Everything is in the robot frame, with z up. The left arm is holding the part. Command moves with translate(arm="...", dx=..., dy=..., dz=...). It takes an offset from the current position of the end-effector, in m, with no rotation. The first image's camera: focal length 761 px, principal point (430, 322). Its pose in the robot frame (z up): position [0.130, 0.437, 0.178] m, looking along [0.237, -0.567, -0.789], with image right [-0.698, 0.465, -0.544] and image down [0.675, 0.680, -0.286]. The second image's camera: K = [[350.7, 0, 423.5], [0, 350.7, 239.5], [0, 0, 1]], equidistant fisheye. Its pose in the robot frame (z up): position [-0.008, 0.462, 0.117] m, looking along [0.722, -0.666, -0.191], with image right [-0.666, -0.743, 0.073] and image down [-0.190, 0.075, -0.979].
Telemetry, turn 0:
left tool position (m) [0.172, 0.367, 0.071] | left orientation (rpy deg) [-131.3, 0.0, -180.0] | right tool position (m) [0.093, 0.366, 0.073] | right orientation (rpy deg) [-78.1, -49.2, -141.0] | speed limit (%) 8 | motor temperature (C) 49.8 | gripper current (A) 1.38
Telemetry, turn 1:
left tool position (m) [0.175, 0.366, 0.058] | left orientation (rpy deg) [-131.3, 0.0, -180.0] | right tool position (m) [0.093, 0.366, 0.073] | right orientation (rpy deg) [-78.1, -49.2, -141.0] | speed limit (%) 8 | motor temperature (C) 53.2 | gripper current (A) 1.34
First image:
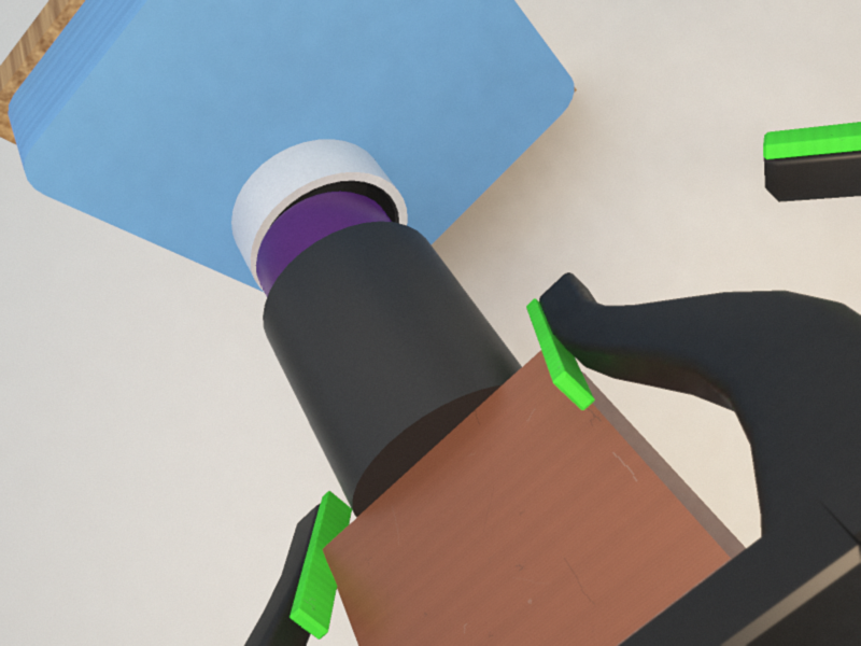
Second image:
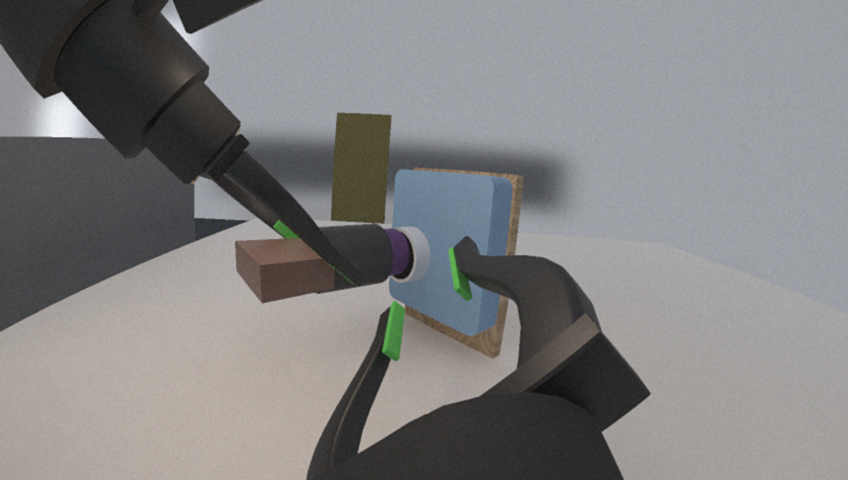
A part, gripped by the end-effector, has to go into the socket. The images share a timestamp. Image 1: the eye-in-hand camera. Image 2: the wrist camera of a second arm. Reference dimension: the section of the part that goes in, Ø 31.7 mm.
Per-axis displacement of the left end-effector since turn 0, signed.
[0.003, -0.001, -0.013]
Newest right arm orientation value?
[-78.1, -49.2, -141.0]
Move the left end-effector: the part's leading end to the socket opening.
translate(arm="left", dx=-0.002, dy=-0.001, dz=-0.003)
